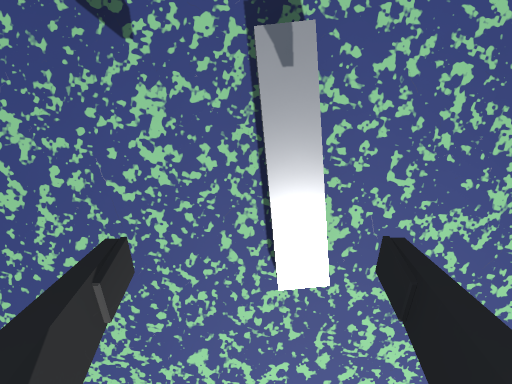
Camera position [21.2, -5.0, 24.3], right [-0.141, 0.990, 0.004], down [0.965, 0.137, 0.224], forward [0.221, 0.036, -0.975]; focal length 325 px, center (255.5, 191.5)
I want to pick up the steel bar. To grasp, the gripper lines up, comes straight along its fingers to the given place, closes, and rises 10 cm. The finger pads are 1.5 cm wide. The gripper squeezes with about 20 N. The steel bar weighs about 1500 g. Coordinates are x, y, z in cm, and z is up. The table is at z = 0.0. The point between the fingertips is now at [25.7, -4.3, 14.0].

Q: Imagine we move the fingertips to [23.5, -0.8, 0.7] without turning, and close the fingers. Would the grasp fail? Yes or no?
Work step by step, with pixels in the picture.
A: Open fingertips: [250, 157] and [365, 157]
Their height above the table: 0.7 cm
Way in: clear.
The fingers overlap it by 2.5 cm from their tips.
Width at the pads: 3.7 cm
Once gripped, the pads press on it head-on.
Weight: about 1500 g
Center of mass: [292, 164]
The pads can hold that.
Answer: No

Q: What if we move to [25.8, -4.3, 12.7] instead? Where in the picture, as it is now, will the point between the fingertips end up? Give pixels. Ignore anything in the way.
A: [256, 242]

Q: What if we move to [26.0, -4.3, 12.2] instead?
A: [254, 242]

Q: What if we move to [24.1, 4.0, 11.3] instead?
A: [457, 217]

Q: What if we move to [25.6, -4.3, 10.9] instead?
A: [255, 221]

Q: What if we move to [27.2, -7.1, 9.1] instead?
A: [195, 234]

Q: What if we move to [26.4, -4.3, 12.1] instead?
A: [252, 251]

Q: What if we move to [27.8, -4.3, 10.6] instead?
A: [248, 265]
